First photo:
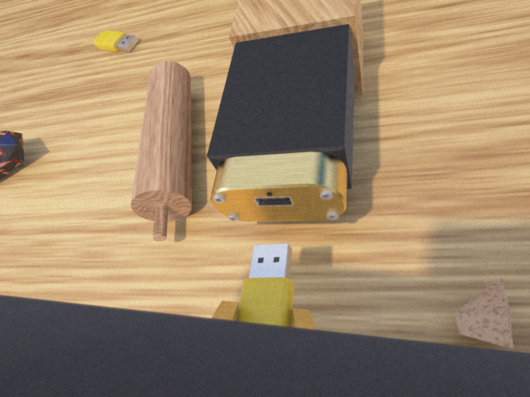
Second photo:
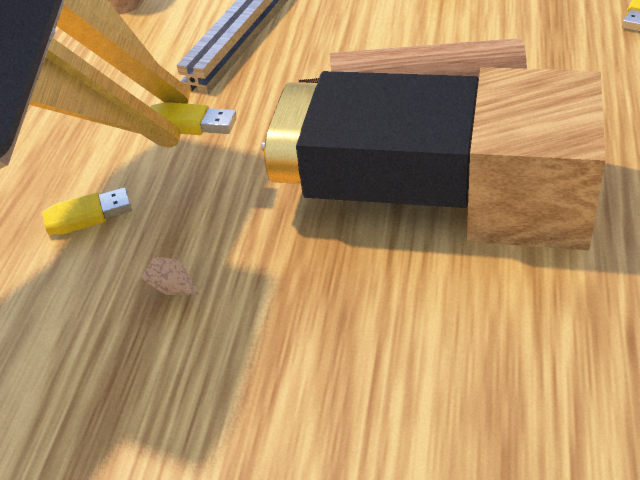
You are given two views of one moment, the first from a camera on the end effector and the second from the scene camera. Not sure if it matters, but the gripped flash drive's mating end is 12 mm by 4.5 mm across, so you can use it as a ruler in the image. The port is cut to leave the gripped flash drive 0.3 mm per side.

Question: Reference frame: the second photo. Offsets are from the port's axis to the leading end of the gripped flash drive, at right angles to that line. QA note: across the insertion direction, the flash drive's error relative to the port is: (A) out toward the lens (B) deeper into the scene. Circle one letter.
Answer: A
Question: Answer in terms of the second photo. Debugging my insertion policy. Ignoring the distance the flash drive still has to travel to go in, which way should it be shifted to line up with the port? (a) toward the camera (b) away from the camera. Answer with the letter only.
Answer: b
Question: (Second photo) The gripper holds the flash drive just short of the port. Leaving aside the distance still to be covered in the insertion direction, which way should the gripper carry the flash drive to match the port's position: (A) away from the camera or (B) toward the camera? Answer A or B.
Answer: A
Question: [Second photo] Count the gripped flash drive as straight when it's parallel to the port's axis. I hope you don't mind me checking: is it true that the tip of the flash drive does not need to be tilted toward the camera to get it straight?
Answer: No
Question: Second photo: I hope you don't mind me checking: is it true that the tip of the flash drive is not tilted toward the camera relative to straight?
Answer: Yes
